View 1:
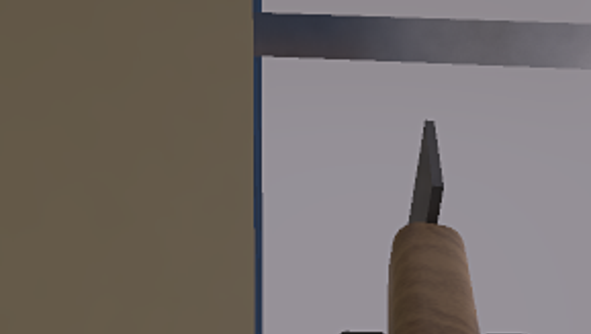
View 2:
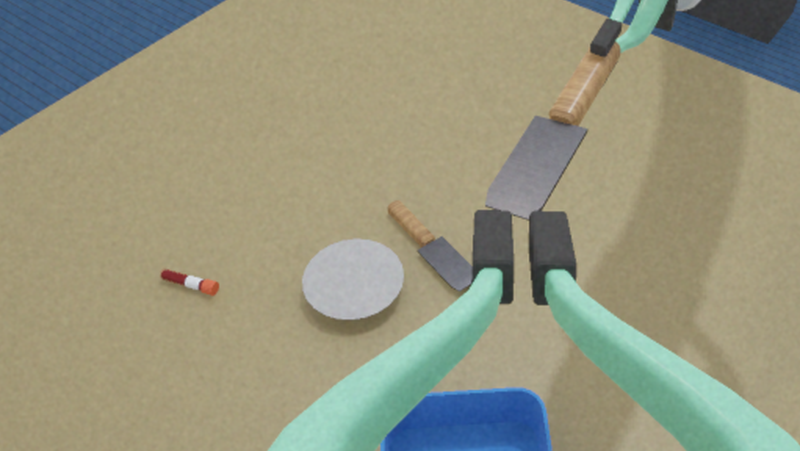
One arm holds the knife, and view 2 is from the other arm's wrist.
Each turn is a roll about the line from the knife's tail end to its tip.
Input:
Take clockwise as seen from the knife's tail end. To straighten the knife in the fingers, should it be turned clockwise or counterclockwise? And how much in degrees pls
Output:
7° counterclockwise
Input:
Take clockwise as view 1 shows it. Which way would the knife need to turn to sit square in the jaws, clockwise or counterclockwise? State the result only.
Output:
Counterclockwise
